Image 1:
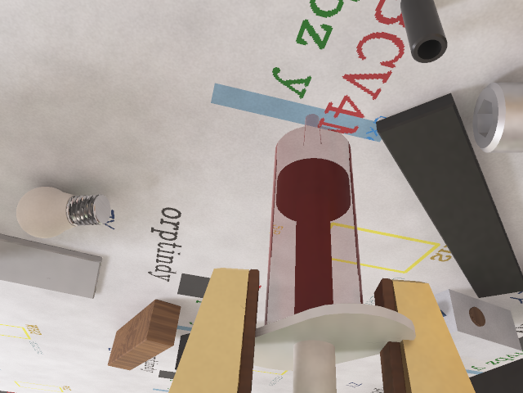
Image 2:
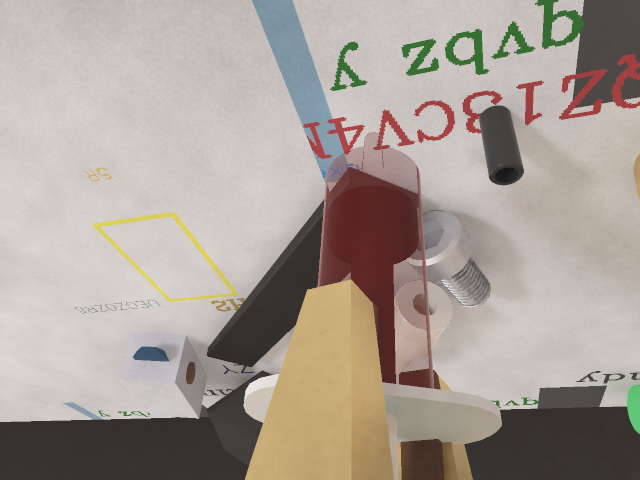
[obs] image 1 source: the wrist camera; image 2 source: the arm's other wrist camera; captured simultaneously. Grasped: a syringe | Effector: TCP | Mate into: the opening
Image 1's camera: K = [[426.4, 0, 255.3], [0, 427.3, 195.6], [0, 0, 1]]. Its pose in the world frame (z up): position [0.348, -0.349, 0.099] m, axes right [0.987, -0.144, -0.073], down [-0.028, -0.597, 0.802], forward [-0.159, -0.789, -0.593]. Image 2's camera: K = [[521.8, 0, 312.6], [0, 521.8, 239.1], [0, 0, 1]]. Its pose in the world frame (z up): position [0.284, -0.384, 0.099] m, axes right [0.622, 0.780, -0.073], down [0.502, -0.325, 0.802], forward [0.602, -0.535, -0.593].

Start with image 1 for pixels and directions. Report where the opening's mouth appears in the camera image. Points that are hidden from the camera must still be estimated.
(429, 49)

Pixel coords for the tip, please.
(312, 118)

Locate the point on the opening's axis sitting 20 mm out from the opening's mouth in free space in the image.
(447, 115)

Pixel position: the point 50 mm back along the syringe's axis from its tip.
(313, 309)

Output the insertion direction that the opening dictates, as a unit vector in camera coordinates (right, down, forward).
[0.07, -0.80, 0.59]

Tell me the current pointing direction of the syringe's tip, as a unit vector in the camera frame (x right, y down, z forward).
[0.07, -0.80, 0.59]

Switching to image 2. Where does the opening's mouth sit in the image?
(506, 175)

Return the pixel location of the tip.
(372, 138)

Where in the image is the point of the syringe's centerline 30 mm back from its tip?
(372, 259)

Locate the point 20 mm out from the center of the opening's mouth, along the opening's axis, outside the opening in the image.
(521, 251)

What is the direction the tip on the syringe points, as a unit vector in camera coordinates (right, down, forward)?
[0.07, -0.80, 0.59]

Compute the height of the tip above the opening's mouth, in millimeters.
0.1 mm

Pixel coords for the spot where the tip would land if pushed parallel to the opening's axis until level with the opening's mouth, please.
(372, 137)

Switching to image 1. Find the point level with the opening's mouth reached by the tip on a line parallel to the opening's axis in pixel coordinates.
(312, 118)

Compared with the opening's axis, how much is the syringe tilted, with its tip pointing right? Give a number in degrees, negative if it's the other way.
0.0

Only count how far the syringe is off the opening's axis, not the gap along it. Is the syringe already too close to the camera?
No

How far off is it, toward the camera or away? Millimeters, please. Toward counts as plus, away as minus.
-13.6 mm

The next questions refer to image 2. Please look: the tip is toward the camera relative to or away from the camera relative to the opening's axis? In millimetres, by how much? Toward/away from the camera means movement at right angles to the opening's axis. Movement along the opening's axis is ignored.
toward, 16.2 mm

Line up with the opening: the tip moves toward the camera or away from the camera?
away
